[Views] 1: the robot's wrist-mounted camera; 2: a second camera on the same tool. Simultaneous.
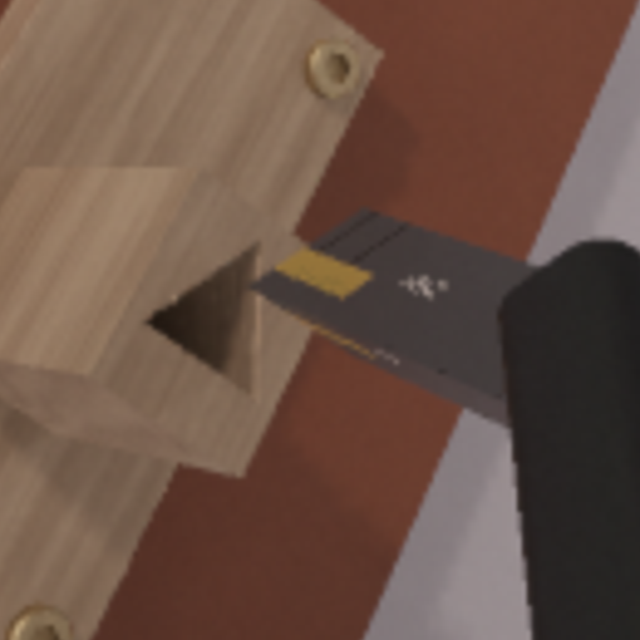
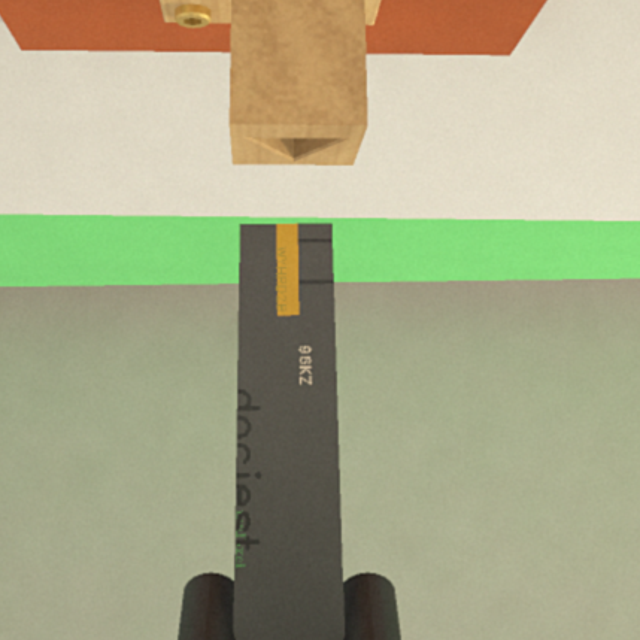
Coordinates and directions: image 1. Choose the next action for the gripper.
Swing the gripped peg's back end 8° up in the image and 4° away from the camera, pivoting on its tip. Move the gripped peg 4 mm down in the image and 3 mm towards the camera. Then push it straight in.
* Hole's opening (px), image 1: x=220, y=320
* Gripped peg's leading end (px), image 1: x=322, y=283
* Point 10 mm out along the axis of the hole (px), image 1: x=284, y=328
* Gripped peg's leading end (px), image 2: x=286, y=232
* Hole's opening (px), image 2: x=295, y=146
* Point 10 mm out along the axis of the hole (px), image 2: x=295, y=222
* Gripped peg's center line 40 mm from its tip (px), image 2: x=288, y=571
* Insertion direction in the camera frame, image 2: [0.00, -0.95, 0.31]
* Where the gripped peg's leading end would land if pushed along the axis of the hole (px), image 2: x=286, y=155
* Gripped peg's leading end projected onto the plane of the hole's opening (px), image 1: x=255, y=277
